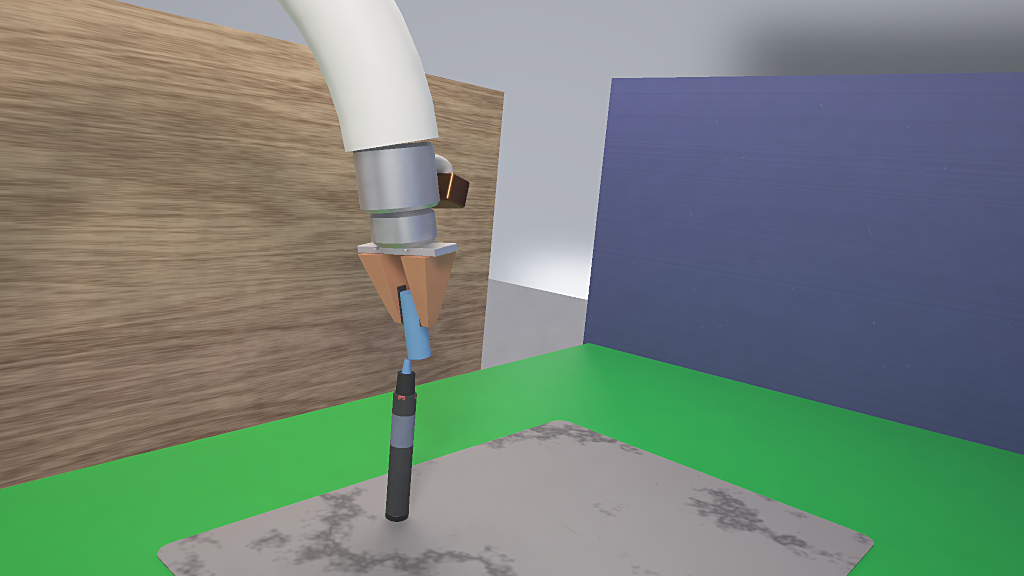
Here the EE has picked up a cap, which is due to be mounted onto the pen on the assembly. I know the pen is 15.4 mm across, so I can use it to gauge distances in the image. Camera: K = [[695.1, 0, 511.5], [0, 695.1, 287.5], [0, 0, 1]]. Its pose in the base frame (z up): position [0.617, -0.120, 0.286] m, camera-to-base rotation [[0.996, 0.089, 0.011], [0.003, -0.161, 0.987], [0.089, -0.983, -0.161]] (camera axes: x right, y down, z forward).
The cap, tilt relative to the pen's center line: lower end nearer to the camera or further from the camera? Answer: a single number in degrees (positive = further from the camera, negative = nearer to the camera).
+2

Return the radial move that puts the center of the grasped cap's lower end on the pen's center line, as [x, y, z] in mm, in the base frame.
[-8.9, -4.9, 0.0]
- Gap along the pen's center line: 1.8 mm

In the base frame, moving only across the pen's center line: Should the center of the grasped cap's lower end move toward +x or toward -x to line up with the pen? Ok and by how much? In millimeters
-x, 8.9 mm
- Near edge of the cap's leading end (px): x=419, y=359
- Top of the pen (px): x=407, y=359

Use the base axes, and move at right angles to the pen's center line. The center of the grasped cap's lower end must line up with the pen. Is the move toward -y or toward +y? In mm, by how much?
Hard to tell from this view: probably between 13.0 mm -y and 2.0 mm -y. A closer look or another angle would help.
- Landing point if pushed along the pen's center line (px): x=419, y=358
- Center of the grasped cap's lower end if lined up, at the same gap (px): x=407, y=356
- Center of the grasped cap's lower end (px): x=419, y=356
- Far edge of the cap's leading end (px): x=419, y=352
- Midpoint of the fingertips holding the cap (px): x=415, y=324

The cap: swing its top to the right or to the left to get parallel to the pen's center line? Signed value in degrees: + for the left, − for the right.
-10

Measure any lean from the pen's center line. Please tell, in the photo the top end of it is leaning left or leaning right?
left
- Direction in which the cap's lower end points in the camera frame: [0.09, 0.97, 0.21]

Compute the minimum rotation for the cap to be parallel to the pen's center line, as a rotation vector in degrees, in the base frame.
[-3, 10, 0]
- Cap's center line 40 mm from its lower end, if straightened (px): x=423, y=307

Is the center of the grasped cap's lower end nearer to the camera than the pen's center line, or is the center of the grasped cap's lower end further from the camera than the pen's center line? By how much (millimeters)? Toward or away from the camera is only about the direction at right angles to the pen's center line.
Hard to tell from this view: somewhere between 3.0 mm nearer and 10.0 mm further. A closer look or another angle would help.
